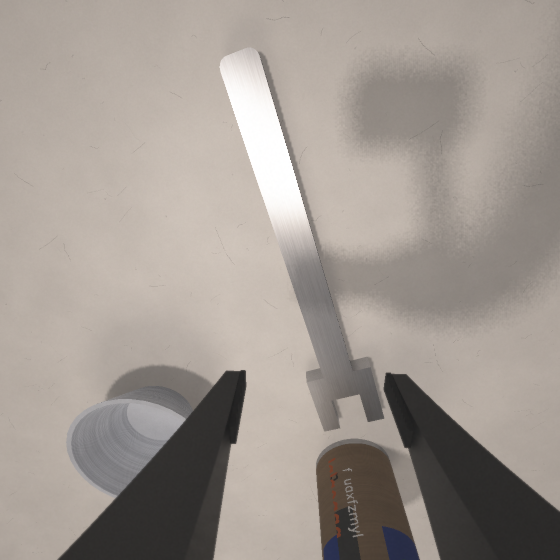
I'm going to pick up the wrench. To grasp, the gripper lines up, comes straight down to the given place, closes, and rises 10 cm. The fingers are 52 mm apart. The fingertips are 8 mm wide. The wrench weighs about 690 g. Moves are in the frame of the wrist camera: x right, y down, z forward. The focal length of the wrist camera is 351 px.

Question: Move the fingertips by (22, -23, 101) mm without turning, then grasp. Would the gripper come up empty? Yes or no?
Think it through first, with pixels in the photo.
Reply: Open fingertips: (293, 301) and (371, 302)
Their height above the table: 17 mm
Way in: clear.
Between the pads: nothing. They close 4 mm short of it.
Answer: Yes
